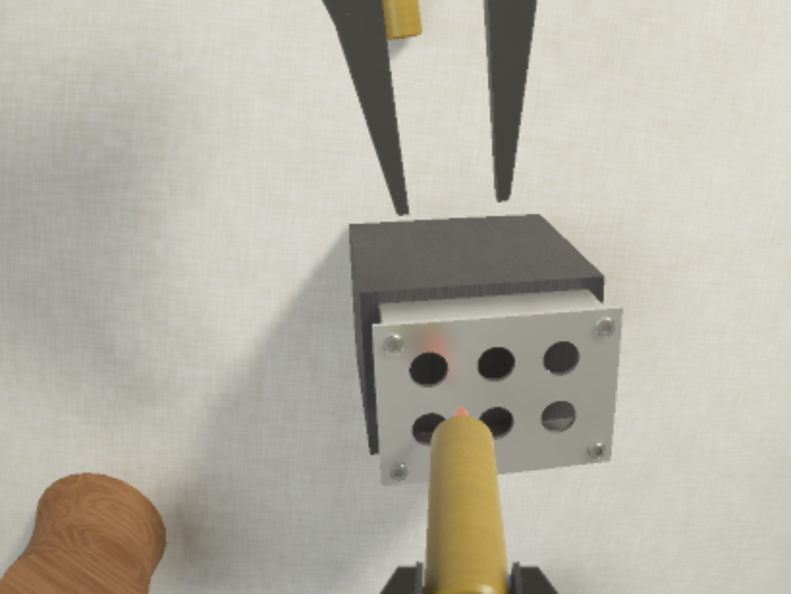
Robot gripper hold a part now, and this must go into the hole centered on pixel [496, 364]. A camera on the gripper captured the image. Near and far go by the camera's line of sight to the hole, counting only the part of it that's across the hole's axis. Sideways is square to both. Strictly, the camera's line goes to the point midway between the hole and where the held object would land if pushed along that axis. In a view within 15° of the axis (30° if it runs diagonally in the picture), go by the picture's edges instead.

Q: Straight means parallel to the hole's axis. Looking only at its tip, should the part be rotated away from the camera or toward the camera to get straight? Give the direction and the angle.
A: Toward the camera, 9°
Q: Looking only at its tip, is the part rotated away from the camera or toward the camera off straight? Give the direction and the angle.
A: Away from the camera, 9°
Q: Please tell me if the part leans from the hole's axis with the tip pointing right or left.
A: right
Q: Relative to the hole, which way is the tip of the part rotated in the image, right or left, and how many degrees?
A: Right, 7 degrees
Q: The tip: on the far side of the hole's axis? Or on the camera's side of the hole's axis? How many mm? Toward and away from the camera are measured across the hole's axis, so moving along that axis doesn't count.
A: far side, 4.1 mm
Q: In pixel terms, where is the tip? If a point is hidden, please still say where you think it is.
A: (461, 408)
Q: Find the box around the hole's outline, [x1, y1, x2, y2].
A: [477, 346, 515, 382]
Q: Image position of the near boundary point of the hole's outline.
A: (489, 348)
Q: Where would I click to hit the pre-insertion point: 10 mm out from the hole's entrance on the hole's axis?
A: (503, 379)
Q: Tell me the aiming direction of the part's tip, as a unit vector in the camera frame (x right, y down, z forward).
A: [-0.02, -0.26, 0.97]
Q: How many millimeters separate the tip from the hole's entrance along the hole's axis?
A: 8.7 mm
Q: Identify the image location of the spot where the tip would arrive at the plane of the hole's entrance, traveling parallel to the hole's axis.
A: (456, 395)
